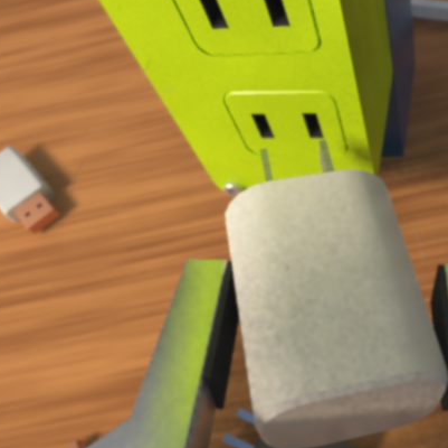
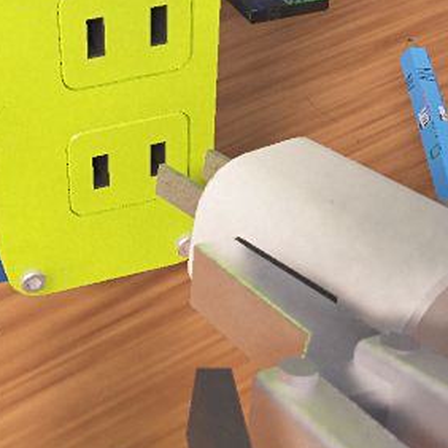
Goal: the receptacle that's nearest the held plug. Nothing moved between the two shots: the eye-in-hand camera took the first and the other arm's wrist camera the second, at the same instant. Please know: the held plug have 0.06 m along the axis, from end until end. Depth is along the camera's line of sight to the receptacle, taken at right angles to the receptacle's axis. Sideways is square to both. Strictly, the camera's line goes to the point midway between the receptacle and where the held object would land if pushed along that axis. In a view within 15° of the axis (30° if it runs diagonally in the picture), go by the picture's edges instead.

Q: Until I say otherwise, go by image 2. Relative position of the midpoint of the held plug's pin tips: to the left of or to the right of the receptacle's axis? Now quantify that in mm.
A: 8.3 mm right
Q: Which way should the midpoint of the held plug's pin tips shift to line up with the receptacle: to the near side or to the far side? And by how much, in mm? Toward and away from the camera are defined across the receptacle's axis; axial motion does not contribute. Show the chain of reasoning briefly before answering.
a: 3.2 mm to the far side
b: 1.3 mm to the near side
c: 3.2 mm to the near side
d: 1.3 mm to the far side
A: Image 2: tip at x=182, y=170, receptacle at x=129, y=165
Image 1: tip at x=293, y=153, receptacle at x=287, y=126
Let g be the gap along the axis, d the offset away from image 2's camera, and s the offset to the right in image 2
s ≈ 8.3 mm
In image 2 it looks 6.2 mm out along the axis: 0.63 g + 0.77 d - 0.03 s = 6.2
In image 1 it looks 2.6 mm across the axis (right is positive): 0.79 d + 0.62 s = 2.6
Solving: g = 14.2 mm, d = -3.2 mm
Final answer: a
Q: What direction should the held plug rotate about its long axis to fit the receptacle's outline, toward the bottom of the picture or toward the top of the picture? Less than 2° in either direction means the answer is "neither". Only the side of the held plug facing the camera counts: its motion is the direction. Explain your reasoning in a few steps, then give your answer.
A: Across its tip, its midline runs from x=180, y=184 to x=184, y=155
Matched to the receptacle, that would run from x=182, y=183 to x=182, y=156
So it's rolled about 10° toward the top of the picture
Final answer: Down
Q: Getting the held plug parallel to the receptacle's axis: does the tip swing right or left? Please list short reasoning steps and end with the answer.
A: Tip at x=182, y=170
50 mm back along its center line: x=402, y=301
If it were straight, that would be at x=307, y=345
The difference has a component of 107.0 px right
At about 6.54 px/mm, that's 107.0 / 6.54 = 16.4 mm
Its tail end leans asin(16.4 / 50) = 19° that way, so its tip points left
Final answer: Right
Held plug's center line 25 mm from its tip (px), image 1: x=315, y=246
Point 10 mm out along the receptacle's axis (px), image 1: x=279, y=159
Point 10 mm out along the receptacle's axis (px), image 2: x=146, y=192
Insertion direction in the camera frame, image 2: [-0.24, -0.55, 0.80]
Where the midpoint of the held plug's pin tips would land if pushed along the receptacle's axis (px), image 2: x=156, y=133
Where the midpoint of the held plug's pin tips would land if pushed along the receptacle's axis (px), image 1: x=305, y=105
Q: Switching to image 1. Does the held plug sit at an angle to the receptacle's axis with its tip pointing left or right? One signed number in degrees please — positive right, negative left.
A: -19
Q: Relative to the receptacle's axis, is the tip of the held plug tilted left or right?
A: Left
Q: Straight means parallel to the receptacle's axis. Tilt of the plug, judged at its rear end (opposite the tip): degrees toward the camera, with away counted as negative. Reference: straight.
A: 10°
